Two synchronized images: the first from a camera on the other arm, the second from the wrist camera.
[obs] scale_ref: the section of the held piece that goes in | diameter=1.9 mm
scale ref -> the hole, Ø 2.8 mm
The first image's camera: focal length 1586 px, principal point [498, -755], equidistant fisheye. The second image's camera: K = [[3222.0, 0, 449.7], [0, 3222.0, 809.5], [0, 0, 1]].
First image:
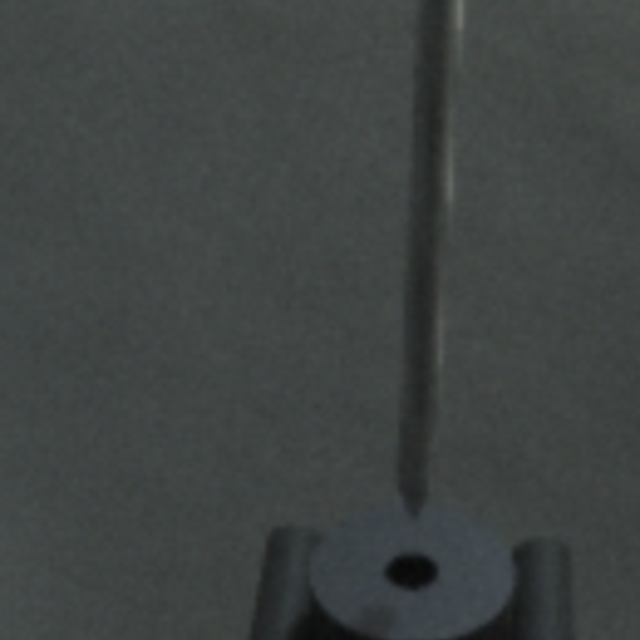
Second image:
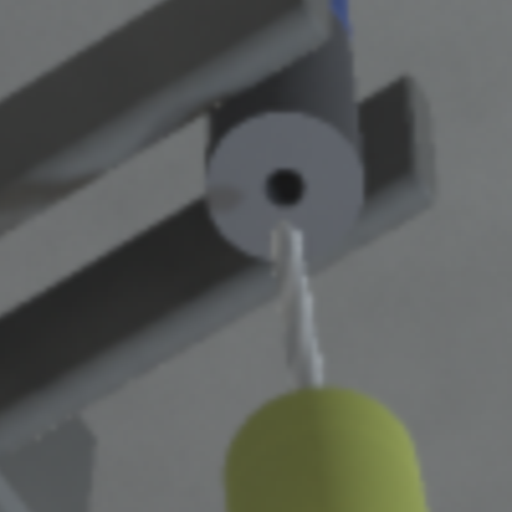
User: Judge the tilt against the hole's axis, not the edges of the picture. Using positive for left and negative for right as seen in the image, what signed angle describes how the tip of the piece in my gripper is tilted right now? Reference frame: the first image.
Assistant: 2°

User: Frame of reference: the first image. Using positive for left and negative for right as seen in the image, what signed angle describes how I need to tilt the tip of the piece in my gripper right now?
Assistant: -2°

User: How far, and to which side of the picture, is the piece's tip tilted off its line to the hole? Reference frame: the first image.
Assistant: 2° to the left

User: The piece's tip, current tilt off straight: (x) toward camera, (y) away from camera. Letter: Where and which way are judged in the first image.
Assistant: x

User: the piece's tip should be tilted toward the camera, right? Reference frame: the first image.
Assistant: no

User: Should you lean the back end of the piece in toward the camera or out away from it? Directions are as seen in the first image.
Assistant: toward
